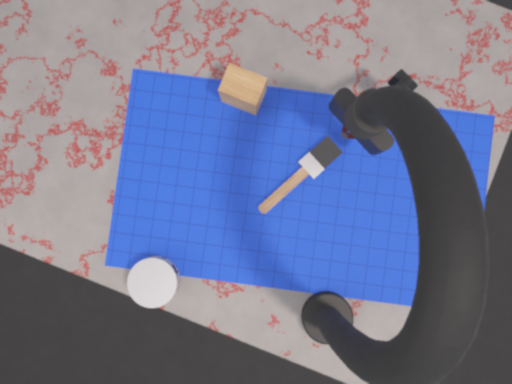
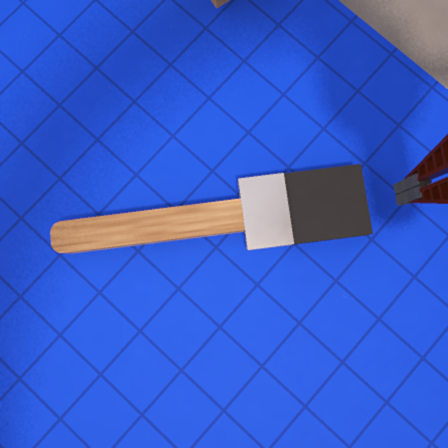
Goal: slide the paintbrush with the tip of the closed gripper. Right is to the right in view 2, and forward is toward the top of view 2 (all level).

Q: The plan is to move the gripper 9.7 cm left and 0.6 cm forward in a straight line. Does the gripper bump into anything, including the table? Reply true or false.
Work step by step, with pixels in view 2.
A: Path of the gripper's tip: [400, 194] to [233, 183]
Height above the table: 0.7 cm to 0.7 cm
After 1.9 cm, a finger hits the paintbrush at [363, 201].
Answer: true
